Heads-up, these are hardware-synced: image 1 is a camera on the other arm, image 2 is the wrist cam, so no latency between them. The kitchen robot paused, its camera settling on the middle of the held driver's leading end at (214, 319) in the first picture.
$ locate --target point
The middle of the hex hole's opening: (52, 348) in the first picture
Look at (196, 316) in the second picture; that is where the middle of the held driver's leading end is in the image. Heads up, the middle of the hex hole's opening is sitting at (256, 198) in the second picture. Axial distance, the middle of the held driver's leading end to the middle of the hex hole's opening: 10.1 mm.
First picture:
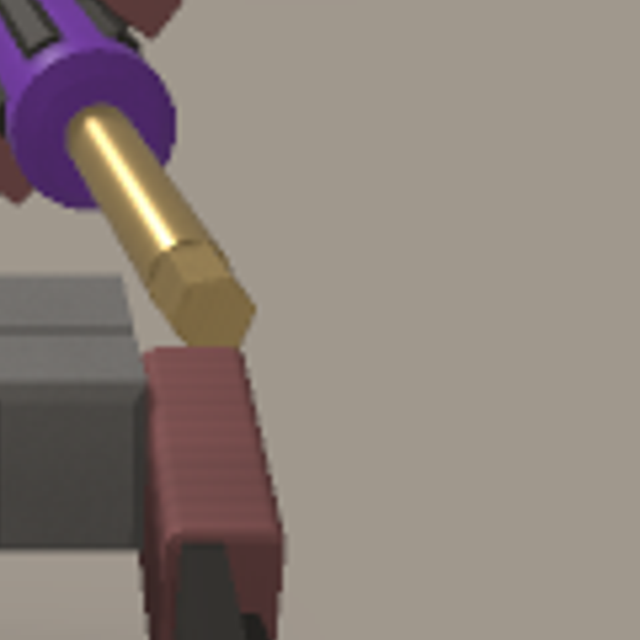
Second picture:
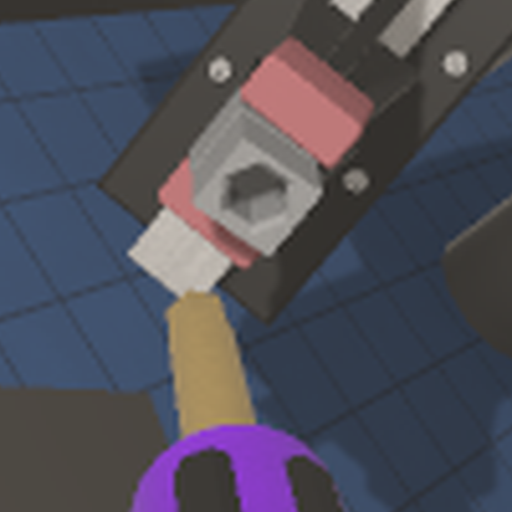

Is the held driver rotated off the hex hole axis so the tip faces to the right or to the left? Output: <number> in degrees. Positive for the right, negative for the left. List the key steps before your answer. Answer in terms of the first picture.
Tip at (214, 319)
50 mm back along its center line: (113, 159)
If it were straight, that would be at (159, 162)
The difference has a component of 44.6 px to the left
At about 7.58 px/mm, that's 44.6 / 7.58 = 5.9 mm
Its tail end leans asin(5.9 / 50) = 7° that way, so its tip points to the right
Answer: 7
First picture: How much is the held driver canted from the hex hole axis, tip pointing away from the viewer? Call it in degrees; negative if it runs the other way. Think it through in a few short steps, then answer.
Tip at (214, 319)
50 mm back along its center line: (113, 159)
If it were straight, that would be at (159, 162)
The difference has a component of 14.8 px toward the viewer
At about 7.26 px/mm, that's 14.8 / 7.26 = 2.0 mm
Its tail end leans asin(2.0 / 50) = 2° that way, so its tip points away from the viewer
Answer: 2
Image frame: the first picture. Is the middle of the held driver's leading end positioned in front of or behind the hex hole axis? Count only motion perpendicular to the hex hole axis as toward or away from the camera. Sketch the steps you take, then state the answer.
The first picture: tip at (214, 319), hex hole at (52, 348)
The second picture: tip at (196, 316), hex hole at (256, 198)
Let g be the gap along the axis, d the offset away from the first picture's camera, and s the offset to the right in the first picture
s ≈ 16.4 mm
In the first picture it looks 1.1 mm out along the axis: 0.42 g - 0.9 d + 0.11 s = 1.1
In the second picture it looks 16.5 mm out along the axis: 0.4 g + 0.76 d + 0.51 s = 16.5
Solving: g = 10.0 mm, d = 5.4 mm
Answer: behind
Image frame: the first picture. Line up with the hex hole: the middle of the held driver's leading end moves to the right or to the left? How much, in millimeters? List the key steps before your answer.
Tip at (214, 319), hex hole at (52, 348)
Gap along the axis ≈ 10.1 mm
Pushed straight in, it lands at (230, 362)
Its miss has a component of 170.2 px to the right
Scale that way ≈ 10.39 px/mm
Offset = 170.2 / 10.39 = 16.4 mm
Answer: 16.4 mm left
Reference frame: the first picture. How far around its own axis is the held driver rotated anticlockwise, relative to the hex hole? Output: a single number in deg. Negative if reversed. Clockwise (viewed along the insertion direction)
22
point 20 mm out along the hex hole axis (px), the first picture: (43, 268)
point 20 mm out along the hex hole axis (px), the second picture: (262, 255)
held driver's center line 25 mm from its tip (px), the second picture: (210, 384)
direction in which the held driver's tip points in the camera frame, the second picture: [-0.03, -0.26, 0.97]
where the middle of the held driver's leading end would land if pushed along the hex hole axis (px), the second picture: (196, 286)
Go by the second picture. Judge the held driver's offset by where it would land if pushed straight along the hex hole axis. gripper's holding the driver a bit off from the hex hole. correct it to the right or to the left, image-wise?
to the right
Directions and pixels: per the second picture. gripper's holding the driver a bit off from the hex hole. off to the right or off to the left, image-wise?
to the left
